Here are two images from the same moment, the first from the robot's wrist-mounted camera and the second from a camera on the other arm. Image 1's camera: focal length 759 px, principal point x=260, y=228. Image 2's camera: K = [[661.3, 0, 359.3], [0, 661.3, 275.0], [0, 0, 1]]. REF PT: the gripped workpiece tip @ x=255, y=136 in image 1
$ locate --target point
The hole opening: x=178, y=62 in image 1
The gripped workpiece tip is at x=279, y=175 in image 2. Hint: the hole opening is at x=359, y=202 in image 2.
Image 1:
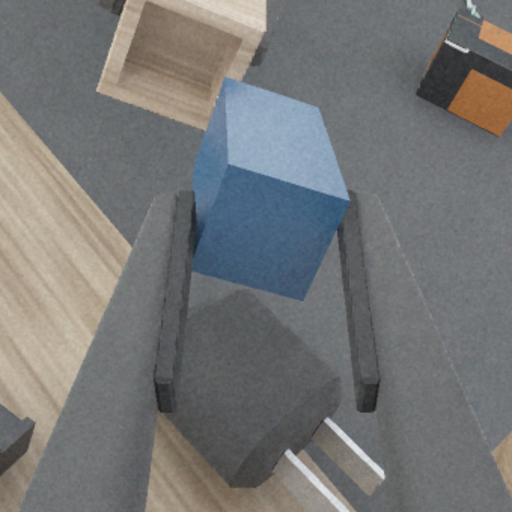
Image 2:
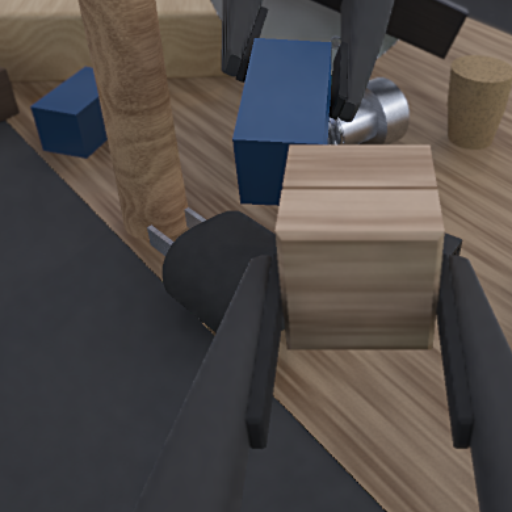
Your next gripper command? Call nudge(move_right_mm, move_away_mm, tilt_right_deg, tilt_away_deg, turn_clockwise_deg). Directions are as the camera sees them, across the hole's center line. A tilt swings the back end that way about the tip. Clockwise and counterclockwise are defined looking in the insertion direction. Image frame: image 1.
nudge(-15.2, -6.2, -2, 11, 3)

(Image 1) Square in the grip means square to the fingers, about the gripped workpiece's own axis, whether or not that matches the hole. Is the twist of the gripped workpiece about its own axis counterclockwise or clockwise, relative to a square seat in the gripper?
Clockwise

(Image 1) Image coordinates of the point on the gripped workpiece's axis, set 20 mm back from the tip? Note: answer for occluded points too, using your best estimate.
x=261, y=186

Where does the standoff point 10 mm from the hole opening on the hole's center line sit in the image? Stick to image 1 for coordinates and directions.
x=173, y=90

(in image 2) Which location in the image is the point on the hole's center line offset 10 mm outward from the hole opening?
x=359, y=175

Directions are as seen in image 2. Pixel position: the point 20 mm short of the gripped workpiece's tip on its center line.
x=288, y=114

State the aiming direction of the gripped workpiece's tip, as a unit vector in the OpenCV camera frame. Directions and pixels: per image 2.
[-0.02, 0.78, -0.63]

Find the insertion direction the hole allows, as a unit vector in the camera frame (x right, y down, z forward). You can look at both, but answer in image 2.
[0.00, 0.64, -0.77]

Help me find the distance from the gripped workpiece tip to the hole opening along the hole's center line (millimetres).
12.4

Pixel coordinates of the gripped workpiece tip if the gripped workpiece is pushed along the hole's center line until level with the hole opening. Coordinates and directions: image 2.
x=273, y=209

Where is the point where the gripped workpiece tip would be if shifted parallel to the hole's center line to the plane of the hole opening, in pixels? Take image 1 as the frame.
x=255, y=100
